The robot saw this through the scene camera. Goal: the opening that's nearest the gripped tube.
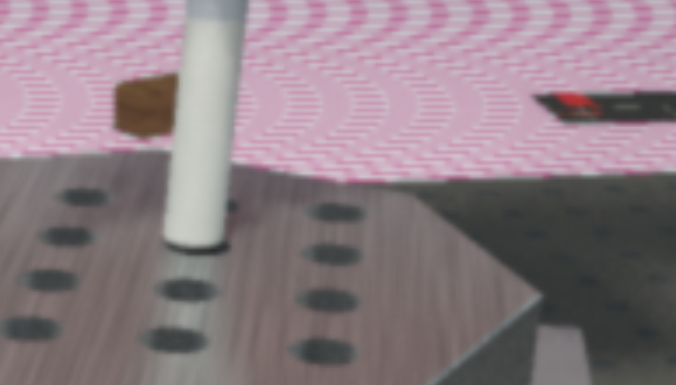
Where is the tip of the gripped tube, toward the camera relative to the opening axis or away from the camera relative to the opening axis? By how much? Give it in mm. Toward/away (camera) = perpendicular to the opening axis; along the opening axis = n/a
Hard to tell from this view: somewhere between 7.0 mm toward and 3.0 mm away. I'd look again from closer, or from another side.

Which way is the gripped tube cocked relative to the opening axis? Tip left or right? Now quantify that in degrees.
left, 2°
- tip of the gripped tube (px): [192, 240]
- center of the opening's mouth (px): [198, 245]
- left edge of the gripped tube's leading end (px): [166, 238]
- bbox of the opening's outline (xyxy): [166, 235, 231, 256]
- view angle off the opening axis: 71°
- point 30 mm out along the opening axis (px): [207, 112]

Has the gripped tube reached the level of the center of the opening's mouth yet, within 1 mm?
yes
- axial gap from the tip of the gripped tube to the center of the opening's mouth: 0.5 mm
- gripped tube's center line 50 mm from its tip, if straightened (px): [206, 16]
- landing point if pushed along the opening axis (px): [192, 242]
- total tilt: 4°
